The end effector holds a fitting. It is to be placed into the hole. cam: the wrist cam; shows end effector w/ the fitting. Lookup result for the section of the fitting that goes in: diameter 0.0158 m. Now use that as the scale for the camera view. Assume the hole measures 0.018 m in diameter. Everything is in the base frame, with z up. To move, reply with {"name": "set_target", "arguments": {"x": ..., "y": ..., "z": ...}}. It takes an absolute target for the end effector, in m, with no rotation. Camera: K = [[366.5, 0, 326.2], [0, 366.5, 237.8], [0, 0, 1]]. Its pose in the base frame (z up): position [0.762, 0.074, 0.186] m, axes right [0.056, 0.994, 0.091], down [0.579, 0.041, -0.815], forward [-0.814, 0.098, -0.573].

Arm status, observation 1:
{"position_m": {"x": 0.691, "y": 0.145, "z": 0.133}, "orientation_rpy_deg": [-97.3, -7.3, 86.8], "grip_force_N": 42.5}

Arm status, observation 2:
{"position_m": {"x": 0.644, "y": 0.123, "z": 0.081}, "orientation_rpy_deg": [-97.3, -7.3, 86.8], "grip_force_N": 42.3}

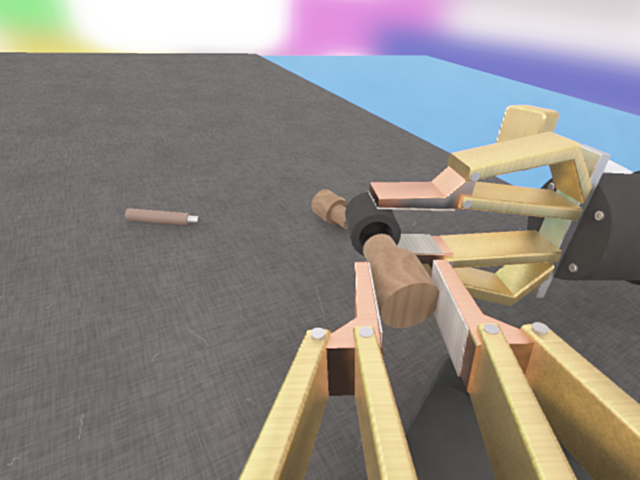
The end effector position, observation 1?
{"x": 0.691, "y": 0.145, "z": 0.133}
